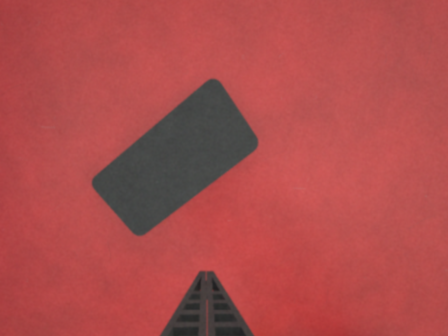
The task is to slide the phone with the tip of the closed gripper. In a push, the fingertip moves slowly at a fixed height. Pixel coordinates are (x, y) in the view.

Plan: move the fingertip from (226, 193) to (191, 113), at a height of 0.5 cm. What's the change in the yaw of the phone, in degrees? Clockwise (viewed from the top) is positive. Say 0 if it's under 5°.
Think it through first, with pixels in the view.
In the view, it goes mostly up.
The center of mass is at (173, 163).
The push's line passes right of the center of mass.
Pushing up, right of the center of mass, turns it counterclockwise.
Answer: -39
